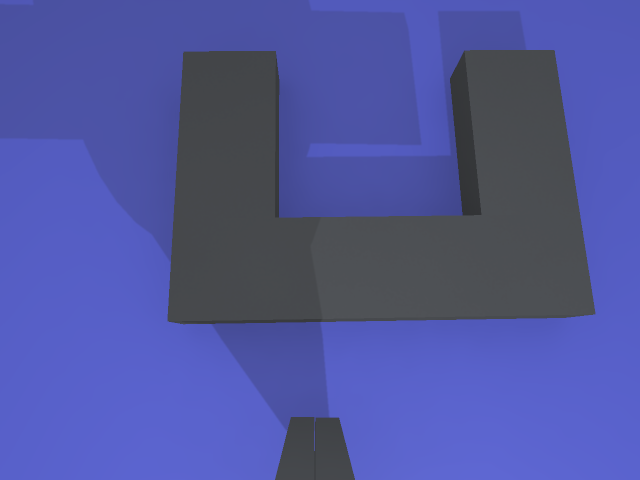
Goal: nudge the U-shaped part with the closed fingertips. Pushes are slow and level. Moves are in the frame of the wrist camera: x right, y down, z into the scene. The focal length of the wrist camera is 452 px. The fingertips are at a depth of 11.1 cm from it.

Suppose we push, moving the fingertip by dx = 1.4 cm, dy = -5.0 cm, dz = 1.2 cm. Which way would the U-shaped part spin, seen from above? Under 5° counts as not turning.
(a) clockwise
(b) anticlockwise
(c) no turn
c
